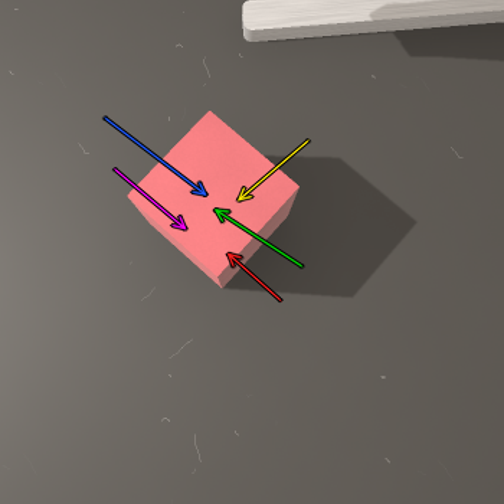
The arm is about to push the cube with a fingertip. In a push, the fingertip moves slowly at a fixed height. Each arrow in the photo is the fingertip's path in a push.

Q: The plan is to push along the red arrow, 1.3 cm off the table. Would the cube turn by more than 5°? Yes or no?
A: Yes
